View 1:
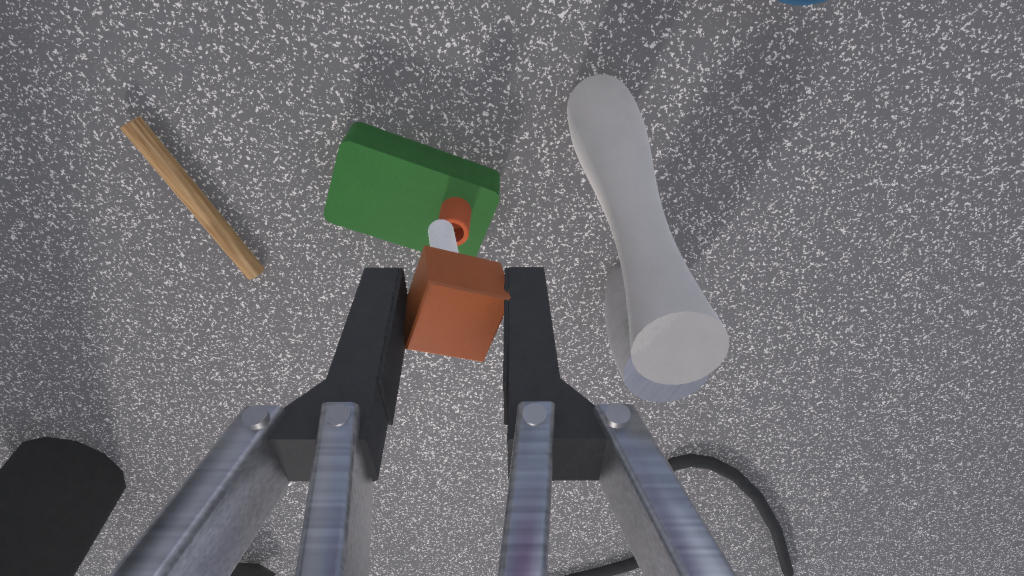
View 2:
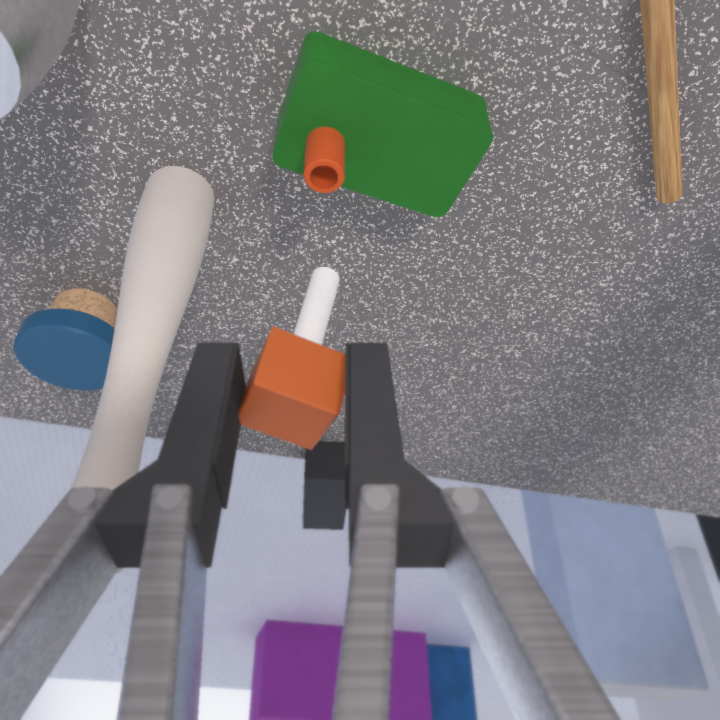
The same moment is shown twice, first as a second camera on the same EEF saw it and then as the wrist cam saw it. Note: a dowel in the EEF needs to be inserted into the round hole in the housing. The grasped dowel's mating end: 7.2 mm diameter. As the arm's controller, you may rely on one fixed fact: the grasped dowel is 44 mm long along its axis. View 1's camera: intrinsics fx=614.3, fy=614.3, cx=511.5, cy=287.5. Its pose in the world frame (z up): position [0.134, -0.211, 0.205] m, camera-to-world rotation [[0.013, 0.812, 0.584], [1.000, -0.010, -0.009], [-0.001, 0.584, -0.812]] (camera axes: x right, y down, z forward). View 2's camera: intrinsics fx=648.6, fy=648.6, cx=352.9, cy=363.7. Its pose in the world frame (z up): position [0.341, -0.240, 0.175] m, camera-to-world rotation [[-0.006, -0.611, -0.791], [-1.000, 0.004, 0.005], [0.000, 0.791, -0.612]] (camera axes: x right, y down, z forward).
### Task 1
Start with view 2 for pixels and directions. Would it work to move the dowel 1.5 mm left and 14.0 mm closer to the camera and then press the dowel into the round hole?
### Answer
No. Tilt the dowel's rear end 10 degrees right, pivoting on its leading end. Then make that move, and guide it straight in.
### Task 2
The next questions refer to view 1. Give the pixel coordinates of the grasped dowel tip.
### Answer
[440, 230]
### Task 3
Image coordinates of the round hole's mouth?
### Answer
[452, 232]
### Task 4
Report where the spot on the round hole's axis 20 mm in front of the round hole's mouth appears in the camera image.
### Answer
[447, 267]
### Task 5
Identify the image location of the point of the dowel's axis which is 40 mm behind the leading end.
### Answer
[456, 315]
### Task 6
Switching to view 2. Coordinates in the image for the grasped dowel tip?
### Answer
[325, 277]
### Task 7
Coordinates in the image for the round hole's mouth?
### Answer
[323, 177]
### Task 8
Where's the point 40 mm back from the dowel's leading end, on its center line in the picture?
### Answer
[288, 405]
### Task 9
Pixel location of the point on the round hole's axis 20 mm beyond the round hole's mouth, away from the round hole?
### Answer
[321, 228]
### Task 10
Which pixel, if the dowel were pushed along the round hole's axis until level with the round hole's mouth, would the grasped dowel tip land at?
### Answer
[328, 219]
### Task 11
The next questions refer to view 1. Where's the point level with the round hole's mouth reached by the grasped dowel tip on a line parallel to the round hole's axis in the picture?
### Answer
[447, 193]
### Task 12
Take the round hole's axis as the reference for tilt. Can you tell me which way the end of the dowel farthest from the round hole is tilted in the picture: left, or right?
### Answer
Right
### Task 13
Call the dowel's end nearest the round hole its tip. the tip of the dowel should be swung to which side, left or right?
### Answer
right
